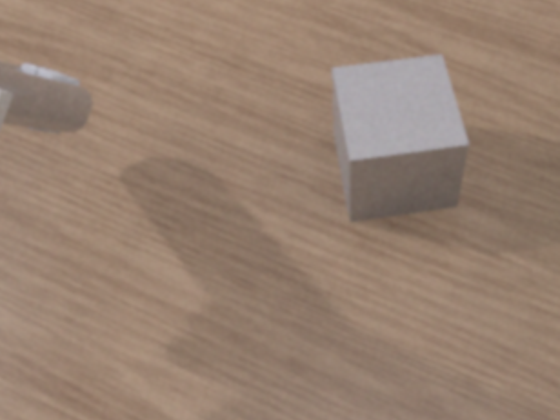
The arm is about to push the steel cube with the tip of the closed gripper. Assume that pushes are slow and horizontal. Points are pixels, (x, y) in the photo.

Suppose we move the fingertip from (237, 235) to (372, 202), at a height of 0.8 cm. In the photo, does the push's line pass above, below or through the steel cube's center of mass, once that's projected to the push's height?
Below it

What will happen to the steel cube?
It slides, and turns counterclockwise by about 25° (seen from above).
